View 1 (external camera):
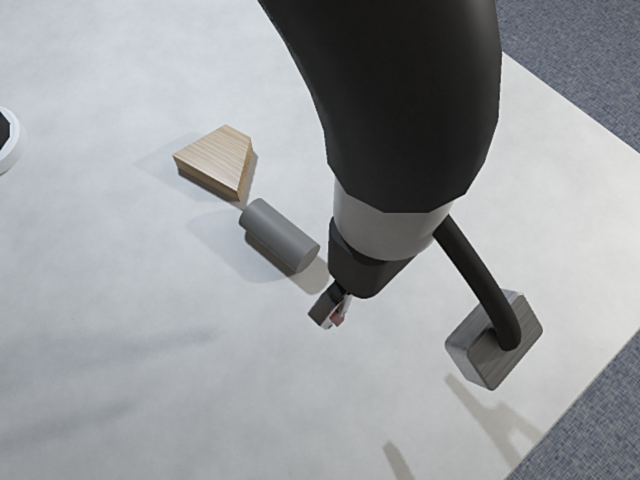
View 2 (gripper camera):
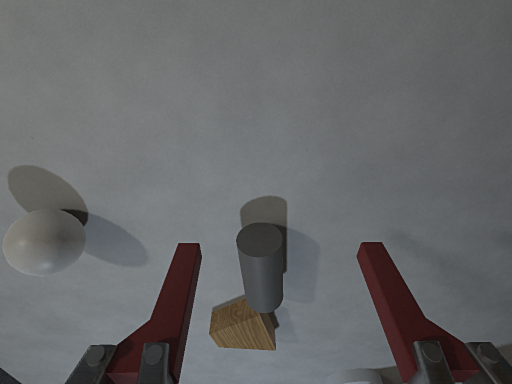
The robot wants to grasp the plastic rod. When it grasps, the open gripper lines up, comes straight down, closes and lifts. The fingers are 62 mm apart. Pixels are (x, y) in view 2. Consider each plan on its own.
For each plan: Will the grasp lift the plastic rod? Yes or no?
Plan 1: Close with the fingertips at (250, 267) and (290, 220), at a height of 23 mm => No
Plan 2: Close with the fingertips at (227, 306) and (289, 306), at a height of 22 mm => No
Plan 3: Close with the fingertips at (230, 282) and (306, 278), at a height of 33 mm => No
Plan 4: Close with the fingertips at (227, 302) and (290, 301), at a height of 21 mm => No
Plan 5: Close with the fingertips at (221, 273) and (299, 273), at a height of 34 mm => No
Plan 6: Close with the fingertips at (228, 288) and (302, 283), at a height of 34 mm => No
